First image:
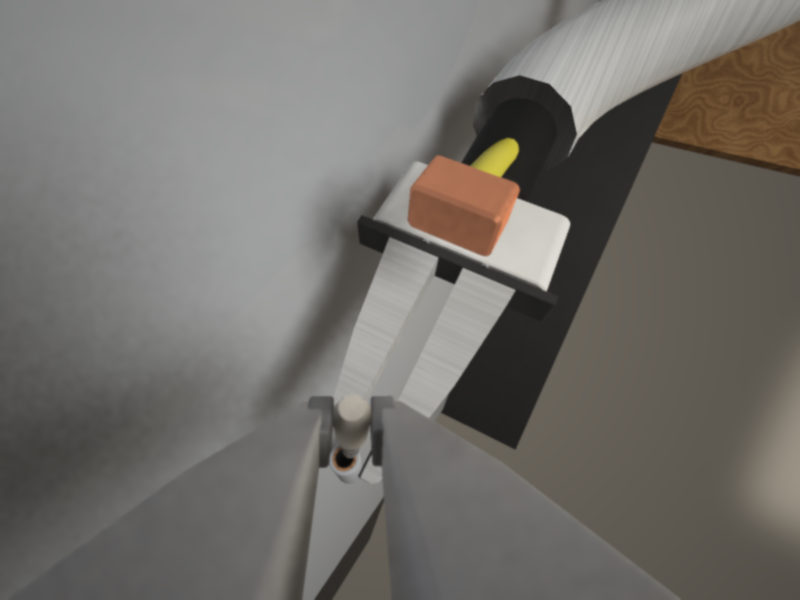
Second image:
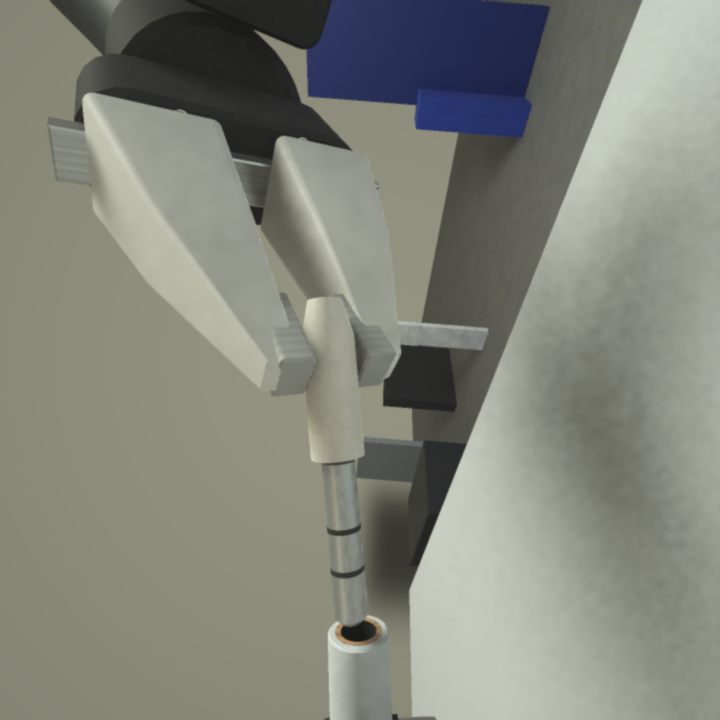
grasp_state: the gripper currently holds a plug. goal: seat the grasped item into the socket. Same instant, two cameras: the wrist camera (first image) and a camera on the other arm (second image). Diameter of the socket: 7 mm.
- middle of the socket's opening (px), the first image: (344, 458)
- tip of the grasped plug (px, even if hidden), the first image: (351, 449)
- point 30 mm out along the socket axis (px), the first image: (337, 443)
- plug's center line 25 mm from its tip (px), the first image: (351, 435)
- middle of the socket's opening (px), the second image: (358, 630)
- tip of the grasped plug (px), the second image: (351, 618)
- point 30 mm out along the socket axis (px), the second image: (353, 473)
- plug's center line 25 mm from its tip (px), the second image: (340, 483)
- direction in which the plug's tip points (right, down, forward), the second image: [0.09, 1.00, -0.03]
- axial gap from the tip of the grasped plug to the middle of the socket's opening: 4 mm
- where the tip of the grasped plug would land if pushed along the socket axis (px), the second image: (352, 642)
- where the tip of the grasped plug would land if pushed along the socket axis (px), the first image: (351, 451)
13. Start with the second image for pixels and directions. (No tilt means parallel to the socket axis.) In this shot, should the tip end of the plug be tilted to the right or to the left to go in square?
It should be tilted to the left.
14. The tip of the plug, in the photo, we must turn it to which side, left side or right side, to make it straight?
left
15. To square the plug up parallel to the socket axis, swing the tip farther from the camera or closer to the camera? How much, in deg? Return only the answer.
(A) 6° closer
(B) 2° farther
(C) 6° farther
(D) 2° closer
D
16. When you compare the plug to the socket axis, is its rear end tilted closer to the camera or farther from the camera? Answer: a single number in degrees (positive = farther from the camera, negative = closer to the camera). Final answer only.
-2
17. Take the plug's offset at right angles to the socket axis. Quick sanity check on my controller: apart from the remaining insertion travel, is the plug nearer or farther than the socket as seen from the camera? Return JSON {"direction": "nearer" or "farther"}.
{"direction": "nearer"}
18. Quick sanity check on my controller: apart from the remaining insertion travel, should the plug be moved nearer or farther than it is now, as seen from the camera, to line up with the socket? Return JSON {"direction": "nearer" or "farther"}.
{"direction": "farther"}
